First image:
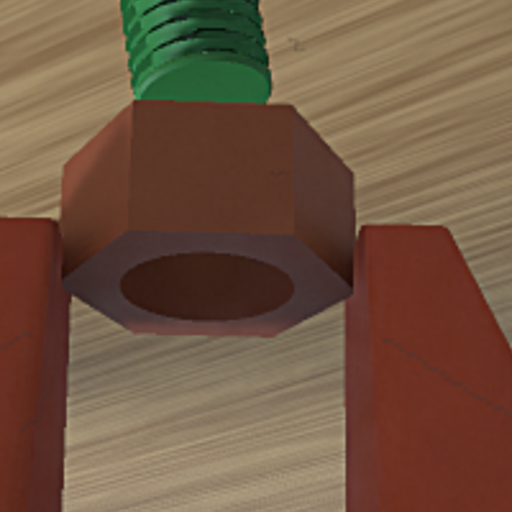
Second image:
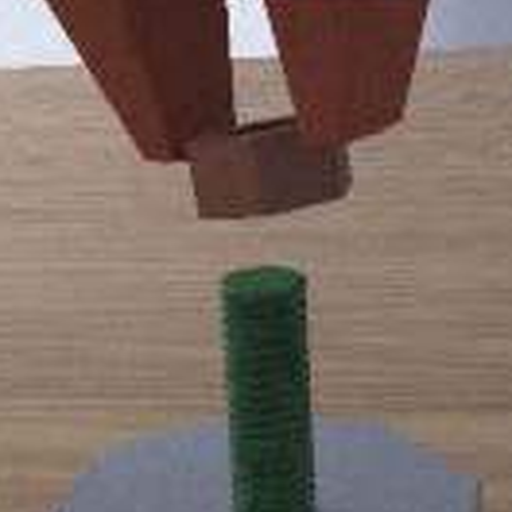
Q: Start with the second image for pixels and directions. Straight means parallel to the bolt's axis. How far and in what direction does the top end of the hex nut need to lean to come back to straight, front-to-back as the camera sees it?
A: 5° toward the camera
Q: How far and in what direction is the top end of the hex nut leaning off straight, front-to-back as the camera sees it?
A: 5° away from the camera
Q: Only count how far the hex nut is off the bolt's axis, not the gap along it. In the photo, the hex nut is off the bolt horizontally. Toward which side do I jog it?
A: The left side
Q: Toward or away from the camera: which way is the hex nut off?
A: Away from the camera
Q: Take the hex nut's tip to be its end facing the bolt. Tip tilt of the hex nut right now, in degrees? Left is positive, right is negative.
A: -7°
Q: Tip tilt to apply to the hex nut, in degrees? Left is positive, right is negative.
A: +7°
